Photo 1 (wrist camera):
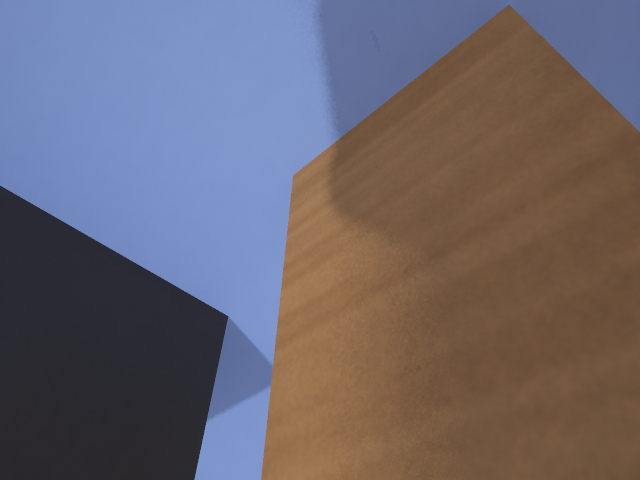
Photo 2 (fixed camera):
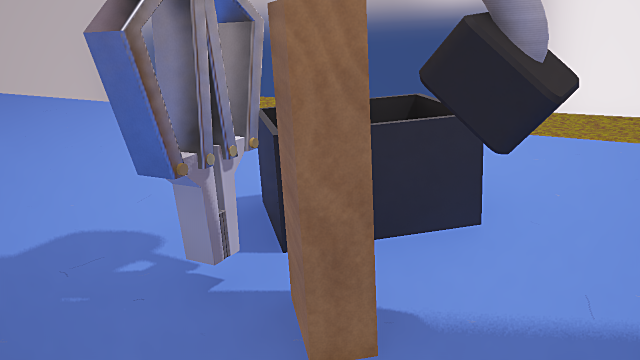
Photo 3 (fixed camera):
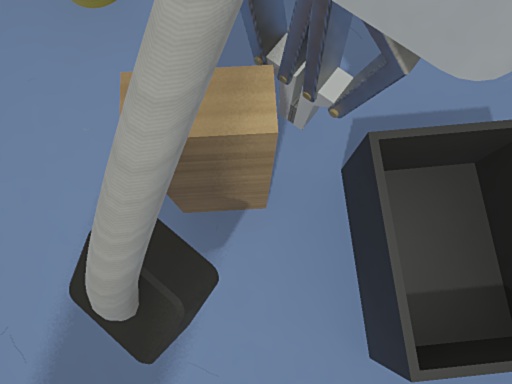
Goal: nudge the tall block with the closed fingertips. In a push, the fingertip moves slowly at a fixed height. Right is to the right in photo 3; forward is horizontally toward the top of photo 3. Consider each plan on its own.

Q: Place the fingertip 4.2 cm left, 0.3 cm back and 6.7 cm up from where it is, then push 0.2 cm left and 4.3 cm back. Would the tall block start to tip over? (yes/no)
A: yes

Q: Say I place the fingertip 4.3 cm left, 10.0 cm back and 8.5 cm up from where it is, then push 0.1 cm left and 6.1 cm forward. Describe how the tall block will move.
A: It starts to tip over.

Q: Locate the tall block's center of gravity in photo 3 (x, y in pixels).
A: [215, 160]

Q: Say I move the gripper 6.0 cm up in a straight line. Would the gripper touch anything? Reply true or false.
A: false

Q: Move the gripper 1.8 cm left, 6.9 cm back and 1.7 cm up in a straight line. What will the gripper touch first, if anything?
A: The tall block
